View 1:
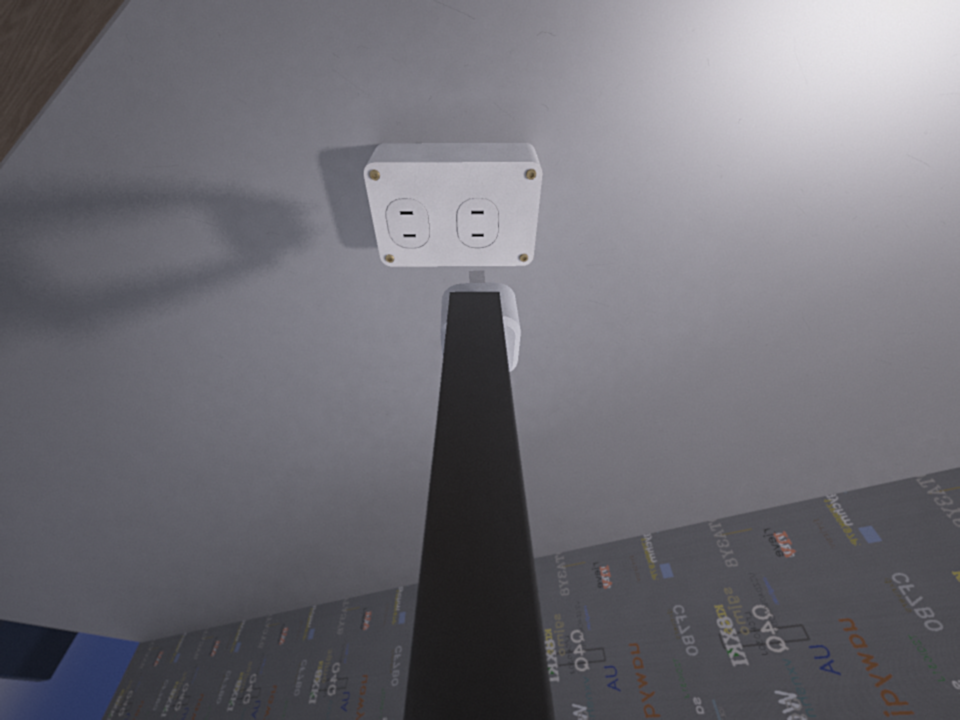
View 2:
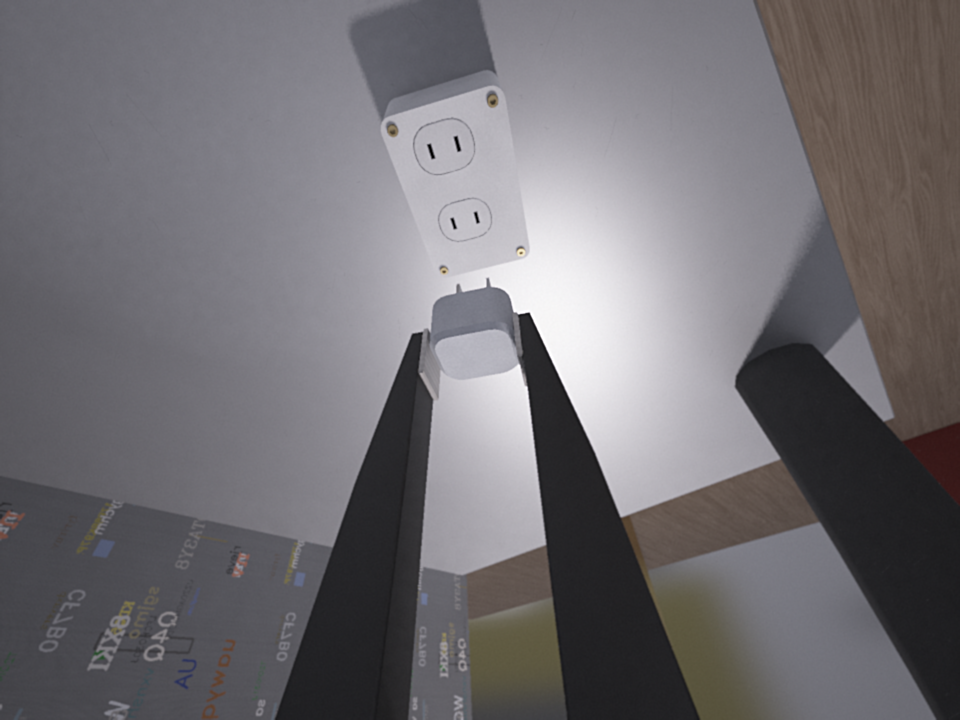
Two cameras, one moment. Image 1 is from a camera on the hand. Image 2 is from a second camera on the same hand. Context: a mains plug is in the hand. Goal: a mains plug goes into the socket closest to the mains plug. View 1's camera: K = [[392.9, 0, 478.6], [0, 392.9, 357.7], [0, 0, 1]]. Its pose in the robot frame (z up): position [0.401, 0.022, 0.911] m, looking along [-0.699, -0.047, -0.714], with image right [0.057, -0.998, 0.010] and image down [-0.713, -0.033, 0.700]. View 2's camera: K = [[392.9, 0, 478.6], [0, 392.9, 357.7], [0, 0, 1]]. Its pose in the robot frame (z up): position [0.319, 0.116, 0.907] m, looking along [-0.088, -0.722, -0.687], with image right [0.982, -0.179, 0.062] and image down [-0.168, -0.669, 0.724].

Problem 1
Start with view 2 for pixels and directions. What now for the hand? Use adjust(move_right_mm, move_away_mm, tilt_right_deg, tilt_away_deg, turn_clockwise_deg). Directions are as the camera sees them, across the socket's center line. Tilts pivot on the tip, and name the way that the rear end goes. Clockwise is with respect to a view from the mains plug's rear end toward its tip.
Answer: adjust(-1.7, 1.2, 2, -2, 0)
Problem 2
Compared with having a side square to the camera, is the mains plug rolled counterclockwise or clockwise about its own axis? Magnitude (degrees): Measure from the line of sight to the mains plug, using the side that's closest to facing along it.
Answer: 13° counterclockwise
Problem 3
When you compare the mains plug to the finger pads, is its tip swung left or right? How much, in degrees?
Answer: 0°
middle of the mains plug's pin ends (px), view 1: (476, 284)
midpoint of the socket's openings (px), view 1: (477, 224)
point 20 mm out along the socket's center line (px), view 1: (477, 242)
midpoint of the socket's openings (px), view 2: (465, 220)
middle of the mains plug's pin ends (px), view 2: (474, 285)
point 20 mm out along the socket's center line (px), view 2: (466, 240)
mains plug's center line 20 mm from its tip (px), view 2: (475, 317)
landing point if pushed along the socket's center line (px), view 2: (468, 218)
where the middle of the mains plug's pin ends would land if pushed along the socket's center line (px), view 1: (475, 220)
